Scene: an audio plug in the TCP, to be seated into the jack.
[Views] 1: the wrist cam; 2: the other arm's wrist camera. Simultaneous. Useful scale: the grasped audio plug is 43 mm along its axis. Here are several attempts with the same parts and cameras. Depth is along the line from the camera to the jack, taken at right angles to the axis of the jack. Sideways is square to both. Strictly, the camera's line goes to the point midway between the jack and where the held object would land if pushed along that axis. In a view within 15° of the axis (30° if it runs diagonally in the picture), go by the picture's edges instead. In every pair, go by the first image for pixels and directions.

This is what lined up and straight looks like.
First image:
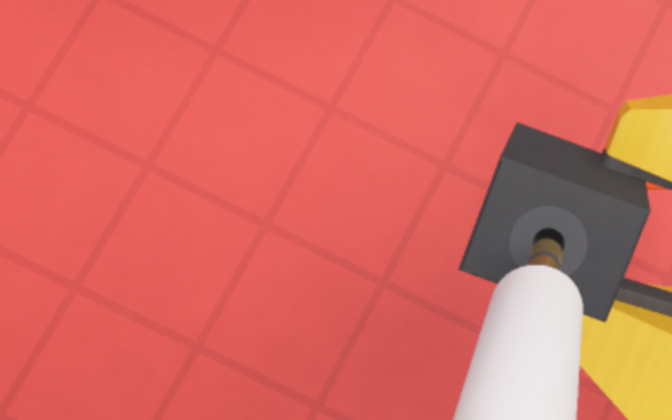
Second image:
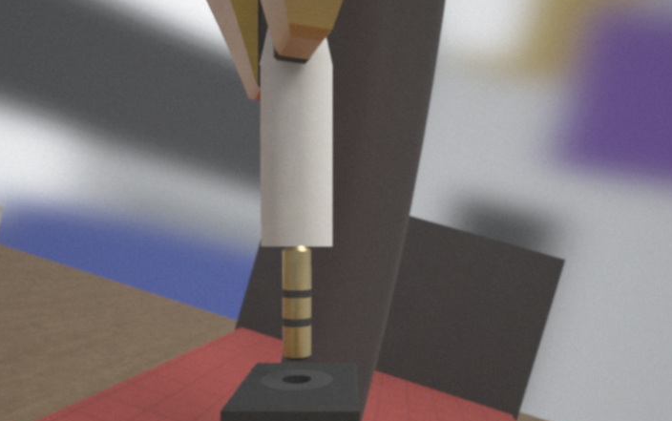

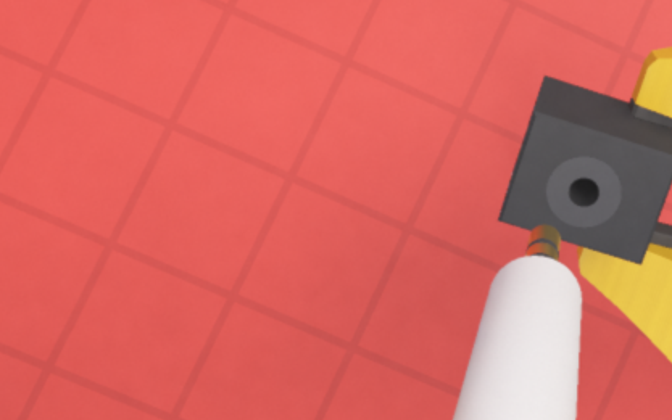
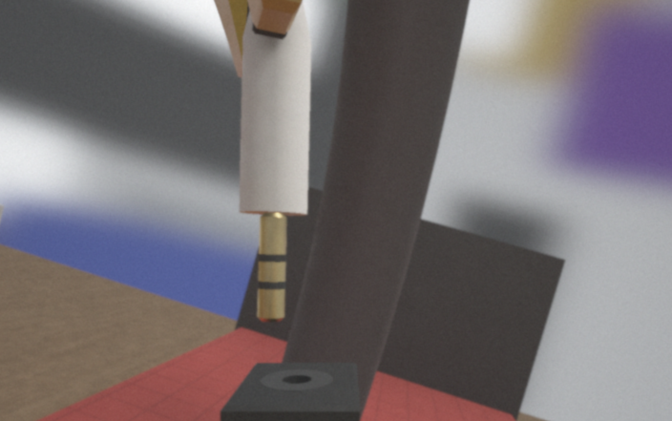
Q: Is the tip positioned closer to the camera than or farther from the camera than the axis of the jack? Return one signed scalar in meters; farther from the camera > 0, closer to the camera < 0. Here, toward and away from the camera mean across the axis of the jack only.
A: 0.0030
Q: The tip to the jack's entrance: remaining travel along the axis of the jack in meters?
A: 0.0069 m

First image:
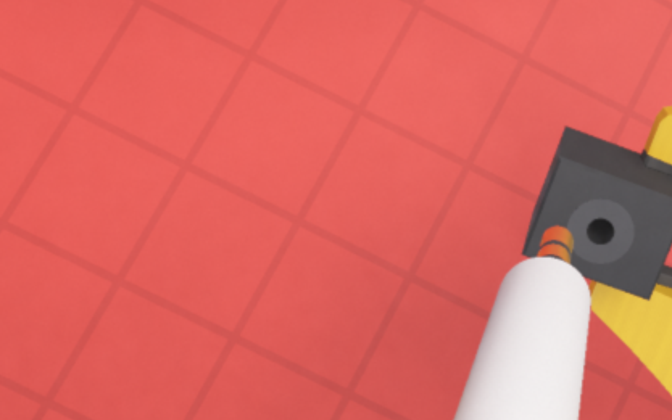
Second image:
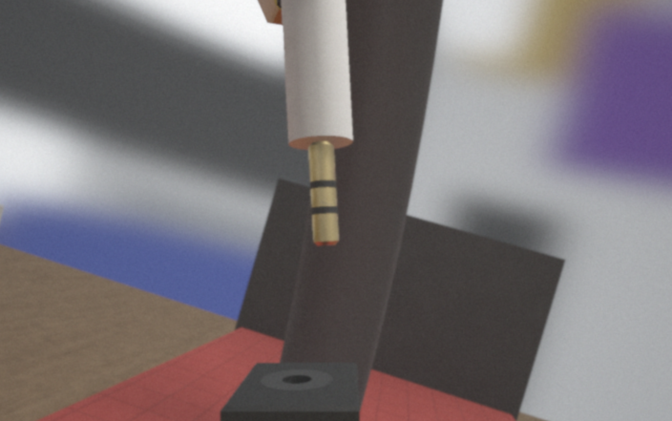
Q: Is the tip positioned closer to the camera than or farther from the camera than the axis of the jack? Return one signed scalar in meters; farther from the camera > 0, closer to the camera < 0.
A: -0.0050
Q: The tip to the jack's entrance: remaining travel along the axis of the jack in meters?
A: 0.0167 m

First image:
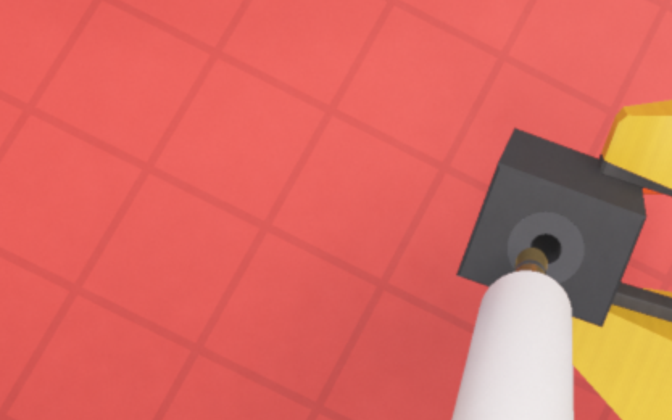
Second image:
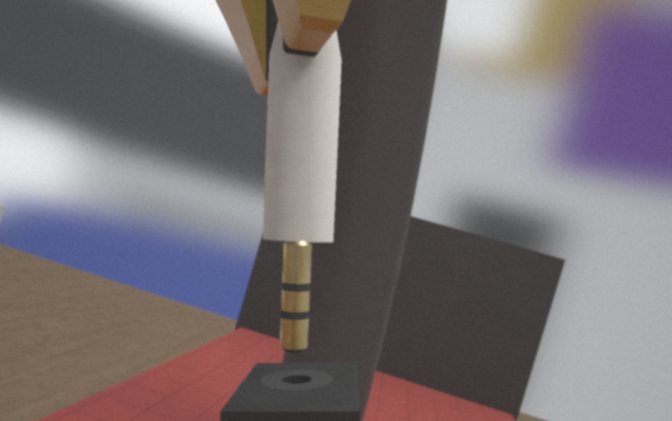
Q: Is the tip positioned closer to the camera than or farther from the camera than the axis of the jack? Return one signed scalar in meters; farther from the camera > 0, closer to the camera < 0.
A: 0.0004
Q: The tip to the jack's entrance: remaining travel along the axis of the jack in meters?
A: 0.0034 m

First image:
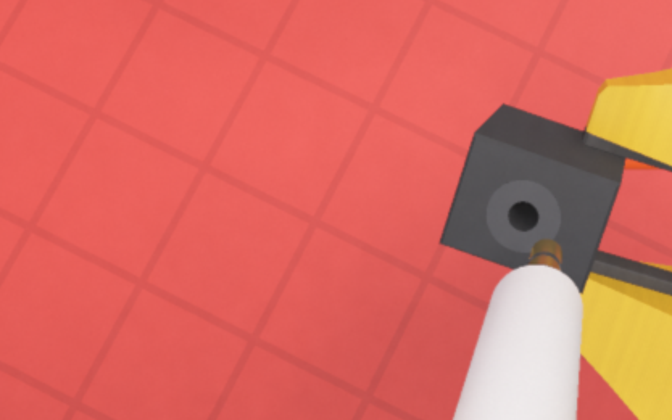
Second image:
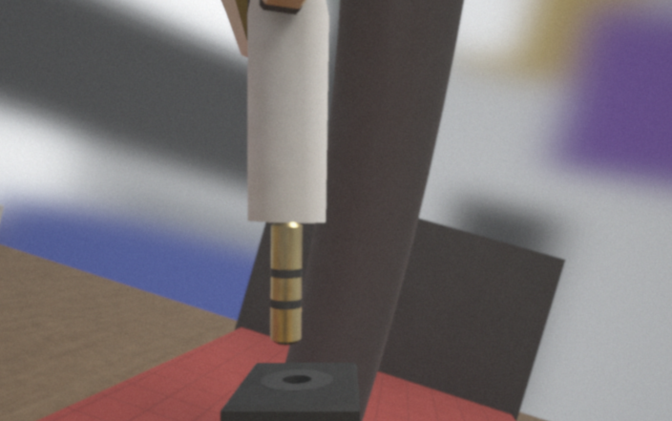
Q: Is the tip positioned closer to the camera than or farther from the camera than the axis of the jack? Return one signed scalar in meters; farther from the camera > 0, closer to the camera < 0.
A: 0.0005
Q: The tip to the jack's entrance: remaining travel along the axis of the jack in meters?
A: 0.0055 m
